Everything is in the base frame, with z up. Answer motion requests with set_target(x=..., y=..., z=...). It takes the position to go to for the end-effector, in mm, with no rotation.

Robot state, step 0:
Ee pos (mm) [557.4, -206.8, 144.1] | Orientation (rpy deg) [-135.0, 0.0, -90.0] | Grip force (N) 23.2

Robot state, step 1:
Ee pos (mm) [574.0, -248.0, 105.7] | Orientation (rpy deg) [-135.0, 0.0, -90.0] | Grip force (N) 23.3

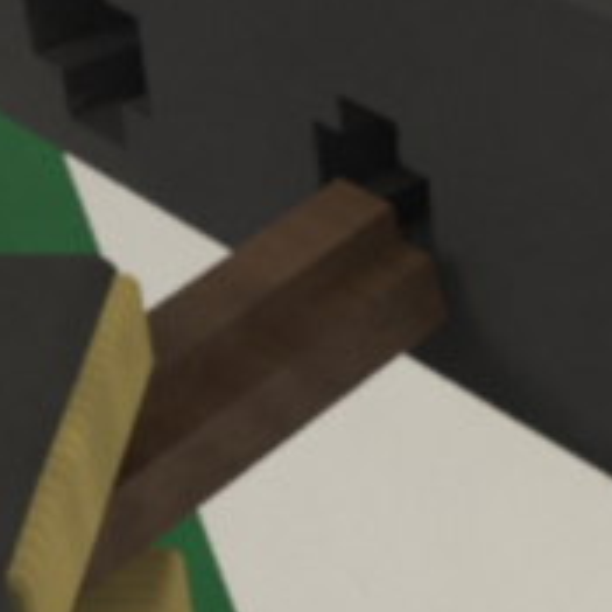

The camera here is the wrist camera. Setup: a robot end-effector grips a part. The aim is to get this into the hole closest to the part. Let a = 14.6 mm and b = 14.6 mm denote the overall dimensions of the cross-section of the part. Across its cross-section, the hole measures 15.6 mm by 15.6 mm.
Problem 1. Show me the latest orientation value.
[-135.0, 0.0, -90.0]
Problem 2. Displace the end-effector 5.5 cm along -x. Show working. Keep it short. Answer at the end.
Now at [574.0, -248.0, 105.7]
Move by [-55.0, 0.0, 0.0]
x: 574.0 - 55.0 = 519.0
y: -248.0 + 0.0 = -248.0
z: 105.7 + 0.0 = 105.7
Answer: set_target(x=519.0, y=-248.0, z=105.7)
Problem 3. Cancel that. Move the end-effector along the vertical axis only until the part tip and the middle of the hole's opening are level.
set_target(x=574.0, y=-248.0, z=104.0)
